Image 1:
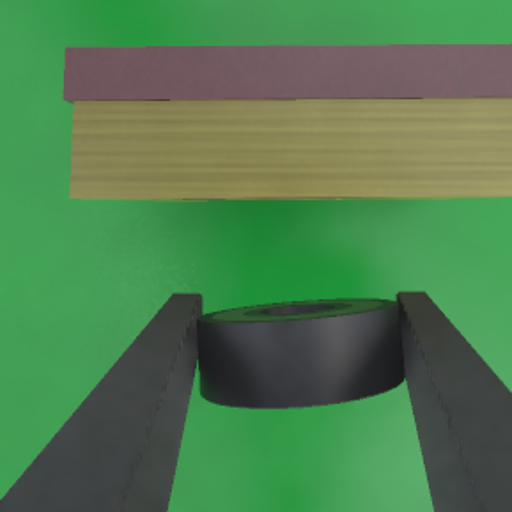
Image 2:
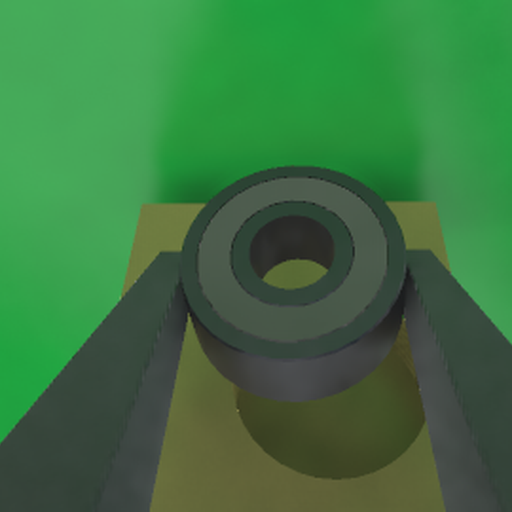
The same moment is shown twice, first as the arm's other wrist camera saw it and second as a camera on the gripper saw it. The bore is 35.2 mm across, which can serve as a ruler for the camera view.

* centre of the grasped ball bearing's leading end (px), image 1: [297, 309]
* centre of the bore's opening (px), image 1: [262, 198]
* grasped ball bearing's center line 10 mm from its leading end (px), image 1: [301, 369]
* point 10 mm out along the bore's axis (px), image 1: [262, 257]
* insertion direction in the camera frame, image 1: [-0.01, -0.99, 0.14]
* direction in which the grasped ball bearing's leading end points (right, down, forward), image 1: [-0.07, -0.98, 0.20]
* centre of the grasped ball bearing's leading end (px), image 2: [297, 293]
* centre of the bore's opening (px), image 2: [331, 372]
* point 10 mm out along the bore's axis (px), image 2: [333, 340]
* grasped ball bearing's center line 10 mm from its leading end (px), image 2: [292, 258]
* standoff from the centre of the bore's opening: 0.0191 m
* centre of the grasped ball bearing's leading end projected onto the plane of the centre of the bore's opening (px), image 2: [297, 358]
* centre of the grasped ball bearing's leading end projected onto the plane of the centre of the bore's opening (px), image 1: [296, 198]

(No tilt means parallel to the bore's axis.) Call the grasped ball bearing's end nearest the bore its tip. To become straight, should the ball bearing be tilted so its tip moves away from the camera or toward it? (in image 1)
It should be tilted so its tip moves toward the camera.

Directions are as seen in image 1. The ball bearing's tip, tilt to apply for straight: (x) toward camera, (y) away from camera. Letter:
x

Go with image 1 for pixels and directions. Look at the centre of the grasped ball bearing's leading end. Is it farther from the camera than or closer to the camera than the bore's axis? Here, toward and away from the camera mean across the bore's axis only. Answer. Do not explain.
farther

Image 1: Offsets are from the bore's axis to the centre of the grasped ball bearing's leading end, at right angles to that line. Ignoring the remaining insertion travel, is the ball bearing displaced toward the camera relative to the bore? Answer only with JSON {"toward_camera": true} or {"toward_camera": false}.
{"toward_camera": false}

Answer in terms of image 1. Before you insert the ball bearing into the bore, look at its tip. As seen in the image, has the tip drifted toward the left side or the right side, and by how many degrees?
The left side, 4 degrees

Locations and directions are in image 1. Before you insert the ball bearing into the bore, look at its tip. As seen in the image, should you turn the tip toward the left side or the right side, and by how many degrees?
The right side, 4 degrees

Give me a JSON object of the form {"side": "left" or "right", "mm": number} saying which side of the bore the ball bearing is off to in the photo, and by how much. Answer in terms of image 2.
{"side": "left", "mm": 6.1}

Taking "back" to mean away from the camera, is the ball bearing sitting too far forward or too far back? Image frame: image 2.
too far back

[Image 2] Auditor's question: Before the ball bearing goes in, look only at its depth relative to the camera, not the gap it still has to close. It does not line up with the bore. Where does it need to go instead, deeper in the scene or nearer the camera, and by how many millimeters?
Nearer the camera, 2.5 mm
